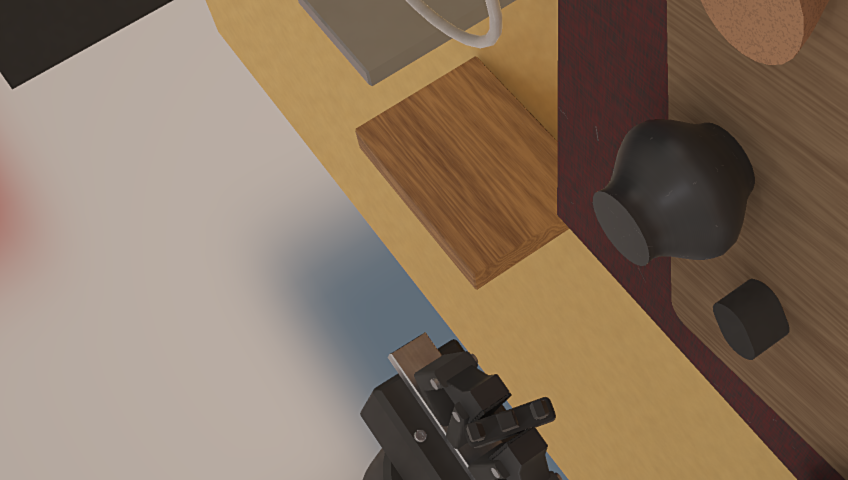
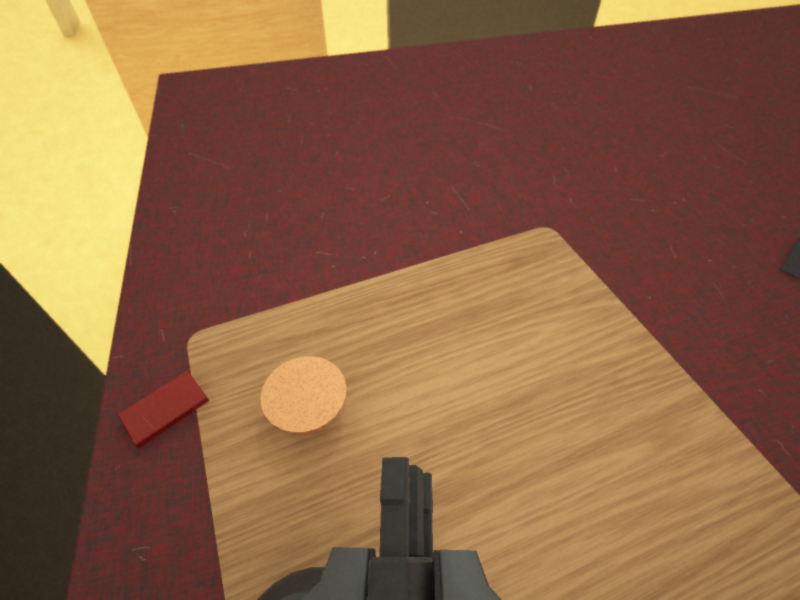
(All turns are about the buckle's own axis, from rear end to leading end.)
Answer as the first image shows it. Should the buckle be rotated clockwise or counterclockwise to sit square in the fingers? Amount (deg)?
16° counterclockwise
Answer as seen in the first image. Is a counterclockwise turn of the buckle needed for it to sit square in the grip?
yes
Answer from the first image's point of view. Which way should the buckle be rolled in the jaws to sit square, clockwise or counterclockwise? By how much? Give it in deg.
16° counterclockwise
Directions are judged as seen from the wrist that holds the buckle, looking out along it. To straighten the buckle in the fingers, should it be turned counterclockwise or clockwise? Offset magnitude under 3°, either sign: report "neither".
clockwise
